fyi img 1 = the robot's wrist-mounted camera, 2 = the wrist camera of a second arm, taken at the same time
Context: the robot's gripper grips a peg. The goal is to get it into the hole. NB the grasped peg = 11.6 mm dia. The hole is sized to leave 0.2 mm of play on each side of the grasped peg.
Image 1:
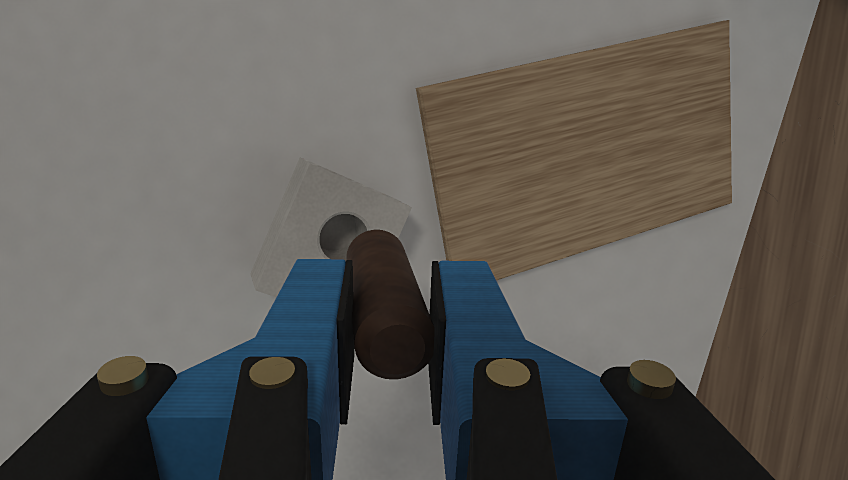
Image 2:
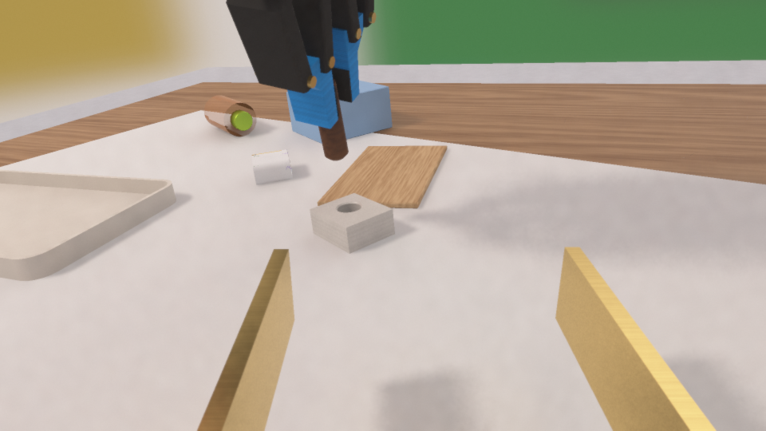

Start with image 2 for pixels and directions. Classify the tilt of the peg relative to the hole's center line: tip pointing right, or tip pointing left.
Right
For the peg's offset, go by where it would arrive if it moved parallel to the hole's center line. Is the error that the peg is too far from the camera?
Yes
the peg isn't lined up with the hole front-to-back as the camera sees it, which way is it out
back, away from the camera
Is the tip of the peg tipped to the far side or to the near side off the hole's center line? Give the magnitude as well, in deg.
12° to the far side
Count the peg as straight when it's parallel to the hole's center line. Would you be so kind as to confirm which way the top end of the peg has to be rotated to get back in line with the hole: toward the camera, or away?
Away
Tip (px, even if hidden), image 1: x=375, y=254
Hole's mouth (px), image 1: x=344, y=239
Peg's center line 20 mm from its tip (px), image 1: x=384, y=293
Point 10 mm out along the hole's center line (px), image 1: x=355, y=249
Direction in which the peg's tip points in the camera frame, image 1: [-0.13, -0.31, 0.94]
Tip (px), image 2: x=337, y=156
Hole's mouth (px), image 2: x=349, y=207
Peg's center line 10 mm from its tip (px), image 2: x=333, y=138
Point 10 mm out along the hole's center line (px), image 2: x=346, y=188
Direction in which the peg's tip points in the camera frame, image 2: [0.12, 0.79, 0.59]
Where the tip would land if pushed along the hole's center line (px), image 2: x=343, y=206
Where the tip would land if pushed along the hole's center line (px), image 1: x=344, y=226
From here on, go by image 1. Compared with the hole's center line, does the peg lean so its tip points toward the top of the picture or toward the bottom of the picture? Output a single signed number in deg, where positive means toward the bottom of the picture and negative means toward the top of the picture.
-4
